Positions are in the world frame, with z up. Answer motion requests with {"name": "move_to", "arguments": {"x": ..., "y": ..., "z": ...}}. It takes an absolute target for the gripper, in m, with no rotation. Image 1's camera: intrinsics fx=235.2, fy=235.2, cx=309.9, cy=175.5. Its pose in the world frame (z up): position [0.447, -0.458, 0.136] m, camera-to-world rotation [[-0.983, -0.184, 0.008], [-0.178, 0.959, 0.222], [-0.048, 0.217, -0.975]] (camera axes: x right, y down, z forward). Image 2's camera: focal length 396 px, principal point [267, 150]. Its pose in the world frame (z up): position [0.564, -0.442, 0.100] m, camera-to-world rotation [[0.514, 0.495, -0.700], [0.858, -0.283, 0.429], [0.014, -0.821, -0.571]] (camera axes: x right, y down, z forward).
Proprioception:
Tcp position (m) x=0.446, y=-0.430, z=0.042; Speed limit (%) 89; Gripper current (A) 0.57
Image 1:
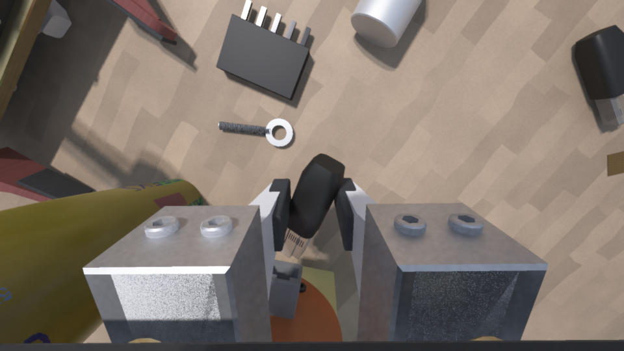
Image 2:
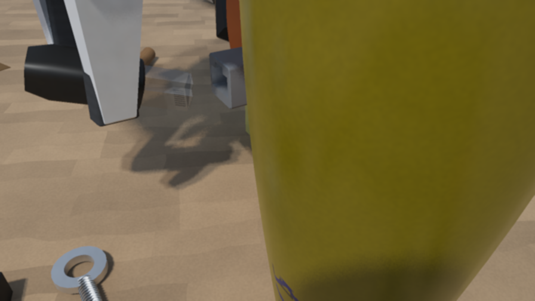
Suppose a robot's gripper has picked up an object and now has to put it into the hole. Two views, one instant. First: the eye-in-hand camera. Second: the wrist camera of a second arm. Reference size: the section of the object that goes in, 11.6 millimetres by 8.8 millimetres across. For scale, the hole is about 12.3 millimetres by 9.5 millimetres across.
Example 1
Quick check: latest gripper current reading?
0.57 A

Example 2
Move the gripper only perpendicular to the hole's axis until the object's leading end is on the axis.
{"name": "move_to", "arguments": {"x": 0.447, "y": -0.430, "z": 0.044}}

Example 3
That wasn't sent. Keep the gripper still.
{"name": "move_to", "arguments": {"x": 0.446, "y": -0.430, "z": 0.042}}
